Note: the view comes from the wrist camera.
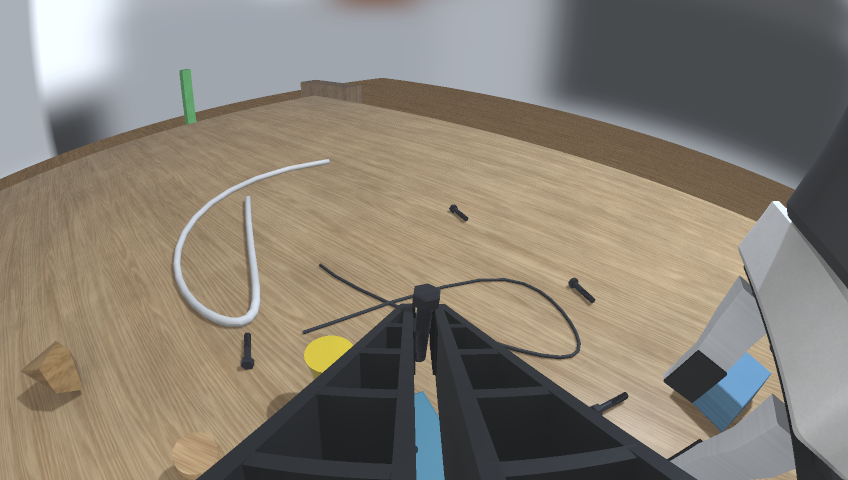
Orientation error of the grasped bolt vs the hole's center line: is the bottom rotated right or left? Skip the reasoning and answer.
left
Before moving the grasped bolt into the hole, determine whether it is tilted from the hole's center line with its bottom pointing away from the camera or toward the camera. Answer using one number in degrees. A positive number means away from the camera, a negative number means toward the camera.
-1
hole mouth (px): [411, 449]
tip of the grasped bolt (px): [418, 357]
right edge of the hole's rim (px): [418, 449]
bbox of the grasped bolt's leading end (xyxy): [411, 352, 425, 362]
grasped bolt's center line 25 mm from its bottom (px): [426, 299]
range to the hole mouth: 18.7 cm
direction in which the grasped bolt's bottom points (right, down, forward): [-0.09, 0.87, 0.49]
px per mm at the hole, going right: 2.2
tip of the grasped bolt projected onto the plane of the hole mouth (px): [412, 449]
